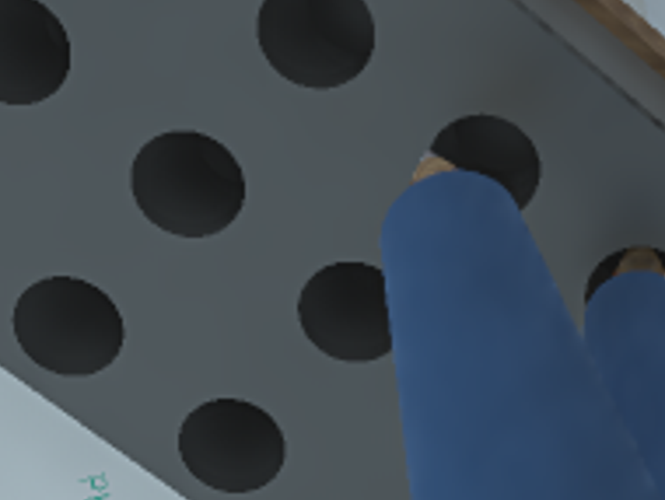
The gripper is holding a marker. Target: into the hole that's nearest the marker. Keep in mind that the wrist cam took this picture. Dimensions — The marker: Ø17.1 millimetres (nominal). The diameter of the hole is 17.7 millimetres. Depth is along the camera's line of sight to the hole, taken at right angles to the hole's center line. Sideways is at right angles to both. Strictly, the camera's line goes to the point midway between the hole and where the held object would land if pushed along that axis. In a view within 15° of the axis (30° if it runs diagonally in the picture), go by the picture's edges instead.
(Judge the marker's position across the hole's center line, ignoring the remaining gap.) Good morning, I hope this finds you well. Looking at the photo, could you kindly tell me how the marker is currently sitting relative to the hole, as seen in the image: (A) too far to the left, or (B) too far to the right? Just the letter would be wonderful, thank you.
A
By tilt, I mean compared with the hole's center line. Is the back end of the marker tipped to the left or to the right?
right
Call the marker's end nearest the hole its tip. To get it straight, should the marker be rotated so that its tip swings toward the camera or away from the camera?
Toward the camera
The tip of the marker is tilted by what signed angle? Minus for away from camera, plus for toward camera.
-9°
